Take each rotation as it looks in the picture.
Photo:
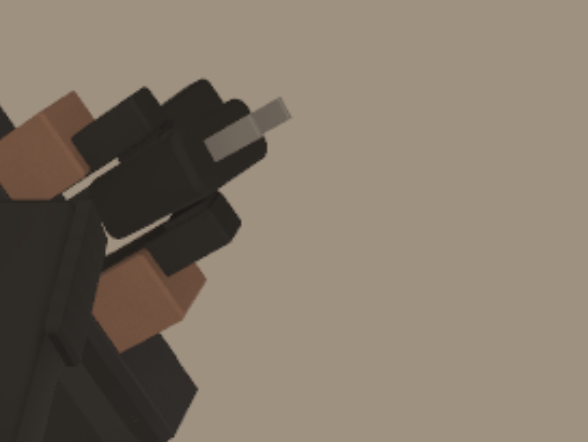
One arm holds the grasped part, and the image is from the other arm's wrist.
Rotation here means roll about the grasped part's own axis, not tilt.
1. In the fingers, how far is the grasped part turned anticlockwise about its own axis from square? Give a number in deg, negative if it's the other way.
-11
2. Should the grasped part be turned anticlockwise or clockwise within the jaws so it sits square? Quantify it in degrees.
11 degrees anticlockwise
